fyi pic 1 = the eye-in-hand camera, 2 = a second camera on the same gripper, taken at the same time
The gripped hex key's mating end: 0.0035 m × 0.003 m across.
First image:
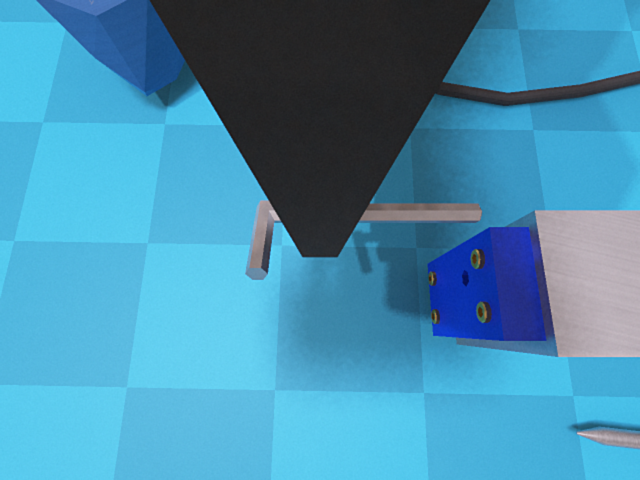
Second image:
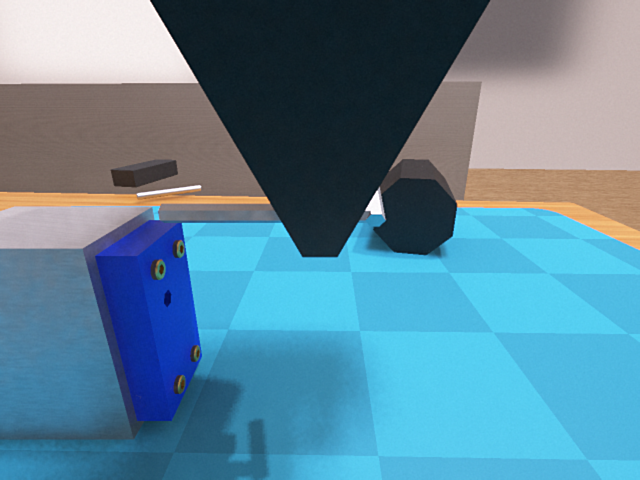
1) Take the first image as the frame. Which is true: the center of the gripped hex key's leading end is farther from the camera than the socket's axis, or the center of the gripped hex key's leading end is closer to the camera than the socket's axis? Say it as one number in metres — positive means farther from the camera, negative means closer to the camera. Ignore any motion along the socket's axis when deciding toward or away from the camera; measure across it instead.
-0.0200

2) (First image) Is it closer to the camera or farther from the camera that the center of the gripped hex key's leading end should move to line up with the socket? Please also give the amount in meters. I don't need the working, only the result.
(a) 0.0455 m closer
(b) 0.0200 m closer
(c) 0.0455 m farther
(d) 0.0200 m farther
d

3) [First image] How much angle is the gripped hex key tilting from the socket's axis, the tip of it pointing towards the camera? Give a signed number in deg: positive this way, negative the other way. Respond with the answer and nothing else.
0

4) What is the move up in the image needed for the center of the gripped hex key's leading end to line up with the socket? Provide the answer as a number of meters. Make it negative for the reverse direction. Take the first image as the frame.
-0.0131
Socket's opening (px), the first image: (465, 278)
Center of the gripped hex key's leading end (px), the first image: (478, 213)
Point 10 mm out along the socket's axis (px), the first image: (422, 278)
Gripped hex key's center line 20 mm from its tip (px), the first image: (365, 213)
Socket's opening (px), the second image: (167, 298)
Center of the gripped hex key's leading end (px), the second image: (161, 213)
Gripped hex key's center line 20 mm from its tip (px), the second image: (274, 213)
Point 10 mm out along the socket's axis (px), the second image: (212, 298)
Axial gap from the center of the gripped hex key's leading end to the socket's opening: 0.0060 m
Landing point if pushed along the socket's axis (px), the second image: (128, 213)
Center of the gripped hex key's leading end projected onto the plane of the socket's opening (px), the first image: (511, 213)
